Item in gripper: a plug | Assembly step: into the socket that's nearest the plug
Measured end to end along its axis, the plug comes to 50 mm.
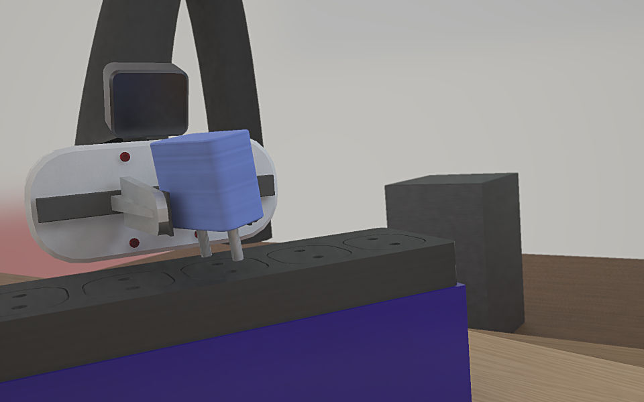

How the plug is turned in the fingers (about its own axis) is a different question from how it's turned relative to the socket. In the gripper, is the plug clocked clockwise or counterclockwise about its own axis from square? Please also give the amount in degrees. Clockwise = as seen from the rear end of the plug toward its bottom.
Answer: counterclockwise, 25 deg
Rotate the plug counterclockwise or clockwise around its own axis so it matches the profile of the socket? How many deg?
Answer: clockwise, 25 deg
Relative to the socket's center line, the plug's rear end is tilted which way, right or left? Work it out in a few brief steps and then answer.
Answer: Bottom at x=222, y=258
50 mm back along its center line: x=198, y=137
If it were straight, that would be at x=210, y=135
The difference has a component of 12.2 px left
At about 2.58 px/mm, that's 12.2 / 2.58 = 4.7 mm
Its rear end leans asin(4.7 / 50) = 5° that way, so its bottom points right
So: left
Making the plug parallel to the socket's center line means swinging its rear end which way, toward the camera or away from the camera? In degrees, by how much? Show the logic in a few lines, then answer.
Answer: If it were straight, the plug would be seen about 80° from end-on
It's seen about 74° from end-on
Its rear end leans 80 - 74 = 6° toward the camera, so its bottom points away from the camera
So: away, 6 deg
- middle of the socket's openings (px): x=224, y=267
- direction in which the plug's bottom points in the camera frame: [0.15, 0.96, 0.22]
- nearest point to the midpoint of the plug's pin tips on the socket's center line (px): x=223, y=259
